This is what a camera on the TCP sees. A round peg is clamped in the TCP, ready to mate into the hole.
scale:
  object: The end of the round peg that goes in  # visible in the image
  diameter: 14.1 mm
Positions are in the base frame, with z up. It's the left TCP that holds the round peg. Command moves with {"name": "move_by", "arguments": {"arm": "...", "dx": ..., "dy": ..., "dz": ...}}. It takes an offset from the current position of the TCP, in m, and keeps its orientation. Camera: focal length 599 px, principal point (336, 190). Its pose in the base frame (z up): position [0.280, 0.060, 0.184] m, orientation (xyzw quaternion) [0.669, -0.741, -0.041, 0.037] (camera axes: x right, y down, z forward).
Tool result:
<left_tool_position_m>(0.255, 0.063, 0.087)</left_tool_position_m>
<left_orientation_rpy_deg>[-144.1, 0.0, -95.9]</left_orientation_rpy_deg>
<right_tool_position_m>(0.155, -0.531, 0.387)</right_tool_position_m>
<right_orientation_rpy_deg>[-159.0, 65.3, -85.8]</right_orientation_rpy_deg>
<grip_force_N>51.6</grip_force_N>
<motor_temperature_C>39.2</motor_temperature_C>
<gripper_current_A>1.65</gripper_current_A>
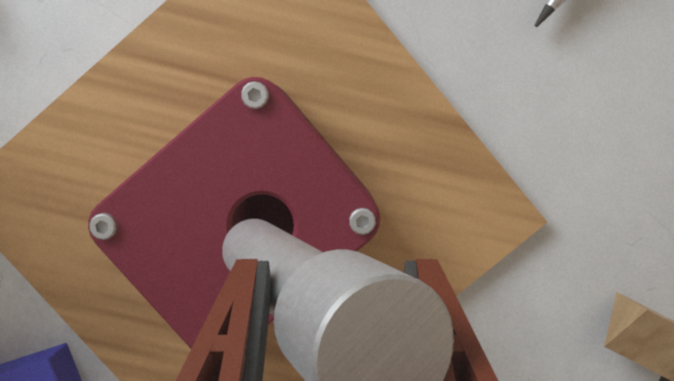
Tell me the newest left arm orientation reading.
[-144.1, 0.0, -95.9]

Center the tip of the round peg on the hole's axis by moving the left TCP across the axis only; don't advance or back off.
{"name": "move_by", "arguments": {"arm": "left", "dx": 0.002, "dy": -0.001, "dz": 0.000}}
